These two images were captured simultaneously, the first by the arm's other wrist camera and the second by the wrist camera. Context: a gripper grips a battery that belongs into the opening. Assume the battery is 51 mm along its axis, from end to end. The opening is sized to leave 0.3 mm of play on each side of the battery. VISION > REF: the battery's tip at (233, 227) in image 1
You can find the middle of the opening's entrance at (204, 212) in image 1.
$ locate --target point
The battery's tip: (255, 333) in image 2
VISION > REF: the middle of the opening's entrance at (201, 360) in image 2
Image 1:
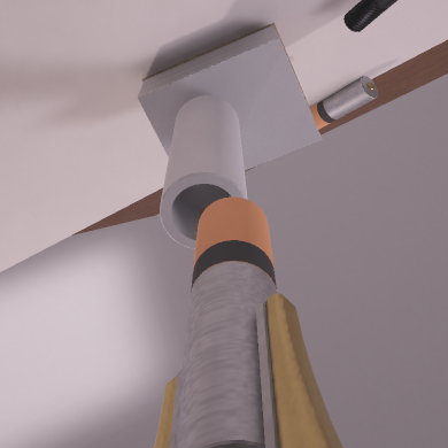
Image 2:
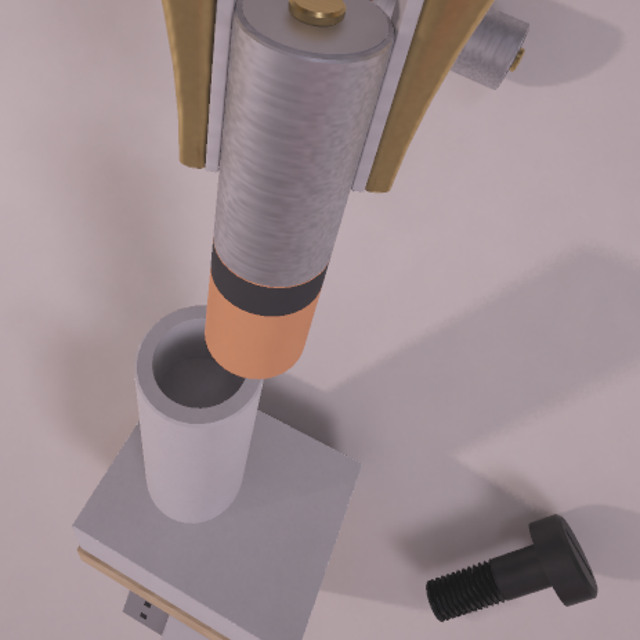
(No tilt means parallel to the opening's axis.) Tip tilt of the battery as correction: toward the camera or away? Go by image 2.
As correction, the tip should be tilted 3° away from the camera.
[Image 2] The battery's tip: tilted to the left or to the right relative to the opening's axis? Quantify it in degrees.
left, 1°
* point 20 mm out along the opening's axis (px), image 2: (204, 288)
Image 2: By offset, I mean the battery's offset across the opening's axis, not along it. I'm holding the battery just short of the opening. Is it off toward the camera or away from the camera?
It's off toward the camera.
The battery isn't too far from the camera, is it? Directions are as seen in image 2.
No, it isn't.
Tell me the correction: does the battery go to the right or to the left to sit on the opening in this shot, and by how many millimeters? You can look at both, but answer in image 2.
To the left, 7.6 millimeters
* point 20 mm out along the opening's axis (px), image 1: (201, 274)
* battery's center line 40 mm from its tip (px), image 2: (298, 106)
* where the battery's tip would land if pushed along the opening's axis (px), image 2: (248, 373)
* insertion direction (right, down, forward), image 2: [-0.12, 0.70, 0.70]
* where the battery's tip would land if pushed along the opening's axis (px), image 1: (231, 195)
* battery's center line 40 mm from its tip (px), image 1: (235, 410)
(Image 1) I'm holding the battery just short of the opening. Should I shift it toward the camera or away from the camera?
I should shift it away from the camera.
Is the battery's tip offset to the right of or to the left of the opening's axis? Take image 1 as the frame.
right
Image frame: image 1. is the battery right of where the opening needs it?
yes
